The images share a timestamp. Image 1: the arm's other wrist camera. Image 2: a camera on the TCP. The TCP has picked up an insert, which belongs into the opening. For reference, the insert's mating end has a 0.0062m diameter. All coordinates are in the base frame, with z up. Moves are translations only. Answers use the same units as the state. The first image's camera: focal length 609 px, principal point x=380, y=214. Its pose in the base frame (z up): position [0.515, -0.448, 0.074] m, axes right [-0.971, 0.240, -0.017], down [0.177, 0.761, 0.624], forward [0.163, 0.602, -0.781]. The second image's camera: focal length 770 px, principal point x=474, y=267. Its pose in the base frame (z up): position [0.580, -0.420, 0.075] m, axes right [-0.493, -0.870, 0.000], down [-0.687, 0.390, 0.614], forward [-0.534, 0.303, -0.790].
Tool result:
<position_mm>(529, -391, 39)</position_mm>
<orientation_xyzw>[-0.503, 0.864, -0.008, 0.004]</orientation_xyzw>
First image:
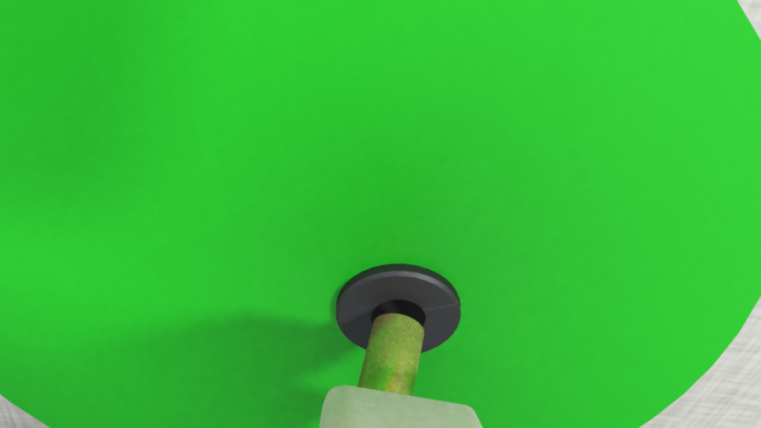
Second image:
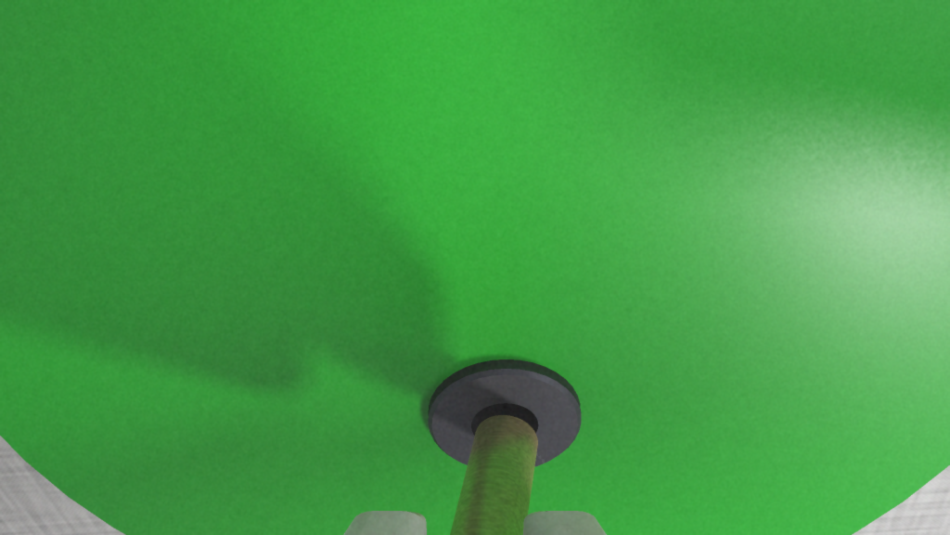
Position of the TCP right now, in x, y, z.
(529, -391, 39)
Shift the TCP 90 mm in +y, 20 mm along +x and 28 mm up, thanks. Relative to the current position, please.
(20, 90, 28)
